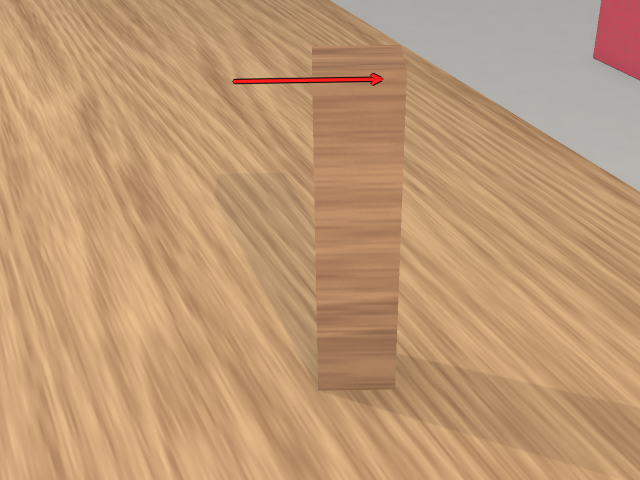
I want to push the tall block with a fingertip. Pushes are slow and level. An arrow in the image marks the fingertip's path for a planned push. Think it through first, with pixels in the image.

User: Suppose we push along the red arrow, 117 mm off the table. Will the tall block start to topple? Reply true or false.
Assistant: Center of mass: (356, 230)
Path: (234, 81) to (380, 79)
The push is 117 mm up, and the edge of the base is 14 mm past the center of mass.
Tipping takes table friction over about 0.1, and most tables have more.
Answer: true
